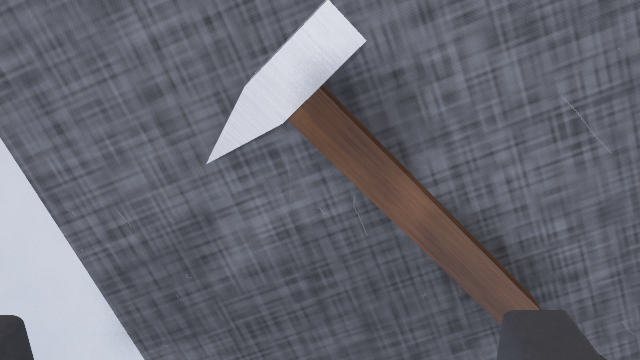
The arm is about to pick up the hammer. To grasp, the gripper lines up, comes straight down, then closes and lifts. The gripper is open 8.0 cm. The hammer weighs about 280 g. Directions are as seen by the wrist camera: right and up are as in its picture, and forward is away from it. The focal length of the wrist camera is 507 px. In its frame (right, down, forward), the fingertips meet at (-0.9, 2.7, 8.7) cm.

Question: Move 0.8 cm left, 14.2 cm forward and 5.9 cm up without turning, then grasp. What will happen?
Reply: It's held firmly, and lifts cleanly.

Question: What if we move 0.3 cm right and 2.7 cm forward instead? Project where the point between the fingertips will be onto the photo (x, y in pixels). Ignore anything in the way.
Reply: (291, 301)
